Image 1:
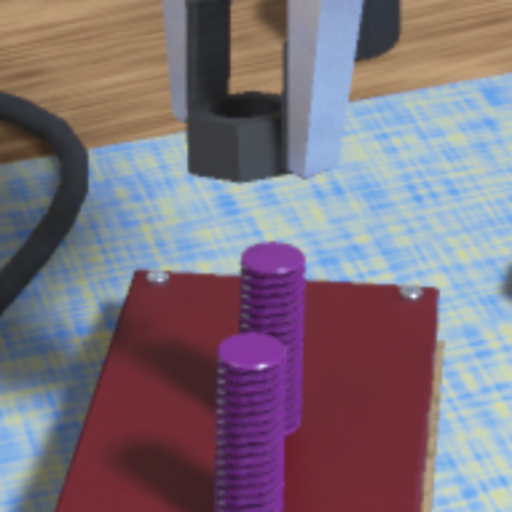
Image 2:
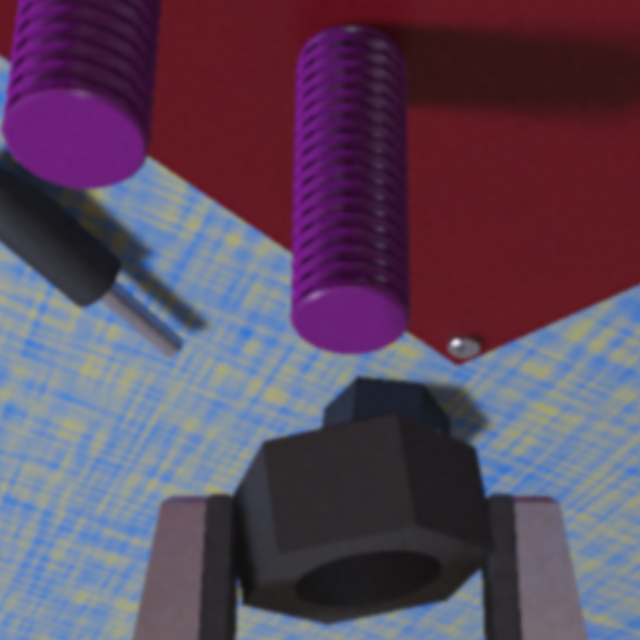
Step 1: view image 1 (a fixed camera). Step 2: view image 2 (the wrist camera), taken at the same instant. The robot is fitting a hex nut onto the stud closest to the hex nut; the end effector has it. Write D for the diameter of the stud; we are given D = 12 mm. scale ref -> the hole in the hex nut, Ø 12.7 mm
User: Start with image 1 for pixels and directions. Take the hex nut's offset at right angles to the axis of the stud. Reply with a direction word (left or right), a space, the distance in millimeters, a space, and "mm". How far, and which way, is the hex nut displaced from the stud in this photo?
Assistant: left 5 mm

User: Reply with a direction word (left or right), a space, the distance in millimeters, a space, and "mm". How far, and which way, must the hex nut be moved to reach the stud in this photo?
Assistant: right 5 mm

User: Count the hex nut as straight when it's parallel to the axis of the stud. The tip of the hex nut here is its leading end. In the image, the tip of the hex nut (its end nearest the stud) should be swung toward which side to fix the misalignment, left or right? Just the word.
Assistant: left

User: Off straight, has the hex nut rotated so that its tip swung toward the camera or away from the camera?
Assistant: Toward the camera

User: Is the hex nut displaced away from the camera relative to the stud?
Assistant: No

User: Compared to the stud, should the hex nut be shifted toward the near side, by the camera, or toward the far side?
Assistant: Toward the far side, 4 mm.
